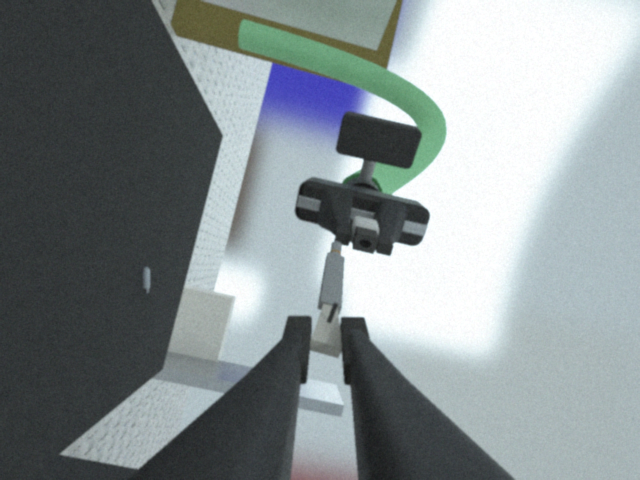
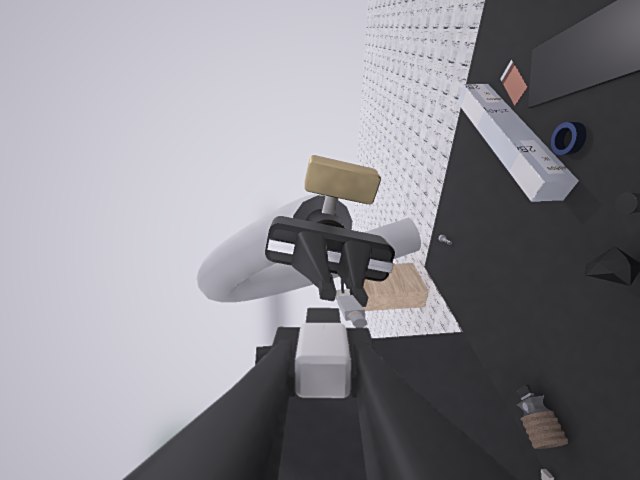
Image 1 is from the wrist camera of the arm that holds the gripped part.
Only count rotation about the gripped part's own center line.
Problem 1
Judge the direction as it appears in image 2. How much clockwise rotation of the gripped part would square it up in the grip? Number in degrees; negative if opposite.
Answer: 15

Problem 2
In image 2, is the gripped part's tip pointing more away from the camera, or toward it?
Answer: Toward

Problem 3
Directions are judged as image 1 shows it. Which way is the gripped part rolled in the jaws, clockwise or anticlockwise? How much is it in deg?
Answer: Clockwise, 15°

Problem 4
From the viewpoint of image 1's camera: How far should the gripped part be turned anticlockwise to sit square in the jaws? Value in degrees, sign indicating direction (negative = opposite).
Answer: 15

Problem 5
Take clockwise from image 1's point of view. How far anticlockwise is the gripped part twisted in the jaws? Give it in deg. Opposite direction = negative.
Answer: -15
